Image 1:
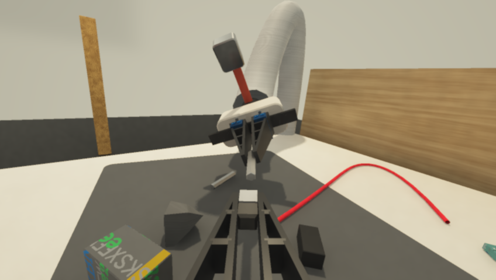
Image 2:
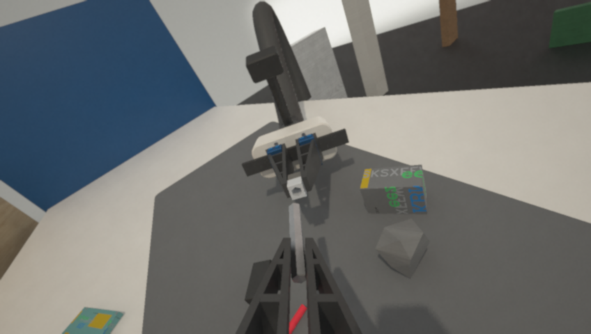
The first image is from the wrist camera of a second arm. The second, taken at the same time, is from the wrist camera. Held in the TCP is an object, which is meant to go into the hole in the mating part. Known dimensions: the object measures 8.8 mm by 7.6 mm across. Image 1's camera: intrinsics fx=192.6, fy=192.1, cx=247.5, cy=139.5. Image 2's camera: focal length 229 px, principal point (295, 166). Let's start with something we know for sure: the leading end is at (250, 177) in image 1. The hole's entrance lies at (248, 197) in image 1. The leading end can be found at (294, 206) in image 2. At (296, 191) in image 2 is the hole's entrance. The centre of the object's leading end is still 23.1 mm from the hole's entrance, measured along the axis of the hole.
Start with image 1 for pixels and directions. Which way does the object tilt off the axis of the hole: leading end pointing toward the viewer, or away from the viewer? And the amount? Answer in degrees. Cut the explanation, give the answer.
Toward, 9°

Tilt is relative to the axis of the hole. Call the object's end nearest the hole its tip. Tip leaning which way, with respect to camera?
Toward the camera.

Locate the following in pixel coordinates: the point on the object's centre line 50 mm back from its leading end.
(251, 155)

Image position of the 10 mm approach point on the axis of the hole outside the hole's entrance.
(248, 188)

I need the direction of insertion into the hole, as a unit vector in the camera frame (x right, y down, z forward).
[-0.03, 0.43, -0.90]

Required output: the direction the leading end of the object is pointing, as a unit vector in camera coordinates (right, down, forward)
[-0.03, 0.28, -0.96]

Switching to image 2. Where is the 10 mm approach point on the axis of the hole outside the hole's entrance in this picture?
(296, 198)

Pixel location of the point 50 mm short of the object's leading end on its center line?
(298, 268)

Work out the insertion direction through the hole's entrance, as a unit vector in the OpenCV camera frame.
[0.01, -0.39, 0.92]

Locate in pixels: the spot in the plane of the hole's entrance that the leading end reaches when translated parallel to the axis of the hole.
(295, 191)

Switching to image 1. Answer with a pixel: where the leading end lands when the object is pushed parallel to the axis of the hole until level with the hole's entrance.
(250, 196)

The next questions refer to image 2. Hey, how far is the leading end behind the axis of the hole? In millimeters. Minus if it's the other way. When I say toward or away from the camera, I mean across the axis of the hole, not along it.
0

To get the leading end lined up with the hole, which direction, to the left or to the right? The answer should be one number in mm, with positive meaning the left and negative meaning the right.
-2

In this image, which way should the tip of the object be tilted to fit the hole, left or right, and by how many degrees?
Right, 3 degrees
